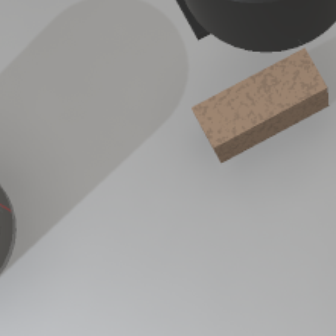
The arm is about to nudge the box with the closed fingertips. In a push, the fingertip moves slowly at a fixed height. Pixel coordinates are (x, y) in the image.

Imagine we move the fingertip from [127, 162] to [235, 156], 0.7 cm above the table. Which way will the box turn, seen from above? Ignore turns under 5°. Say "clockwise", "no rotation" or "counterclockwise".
counterclockwise
